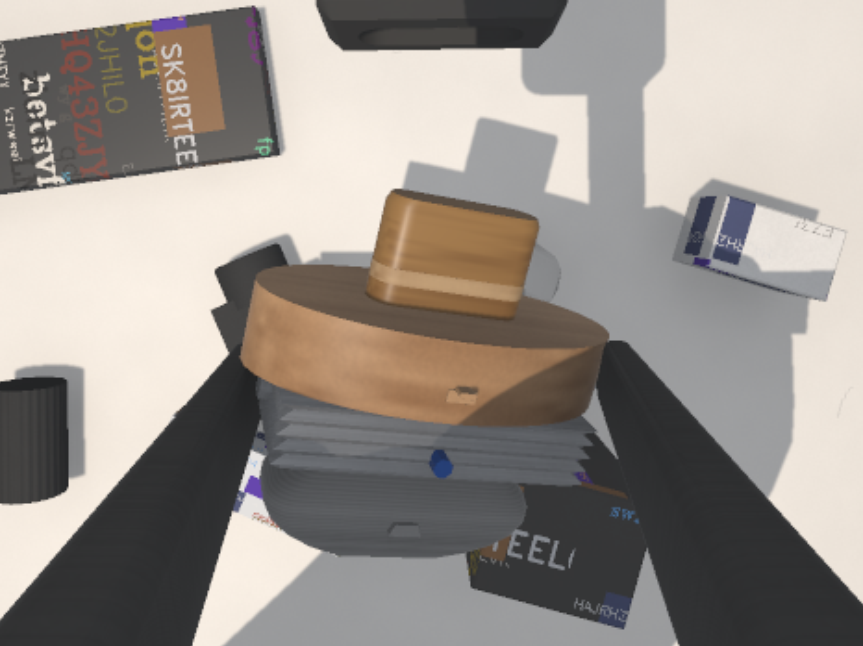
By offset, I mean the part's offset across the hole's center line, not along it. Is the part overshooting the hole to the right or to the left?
right
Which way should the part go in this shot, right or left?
It should go left.
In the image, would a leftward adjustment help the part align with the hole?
Yes
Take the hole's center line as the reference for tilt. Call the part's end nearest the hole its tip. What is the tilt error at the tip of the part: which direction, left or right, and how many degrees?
Right, 14°
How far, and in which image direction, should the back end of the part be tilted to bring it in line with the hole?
14° to the right
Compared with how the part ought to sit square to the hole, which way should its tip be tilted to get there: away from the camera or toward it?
Away from the camera
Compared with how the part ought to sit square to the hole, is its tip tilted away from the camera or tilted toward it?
Toward it
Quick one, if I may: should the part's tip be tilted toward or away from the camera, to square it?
Away
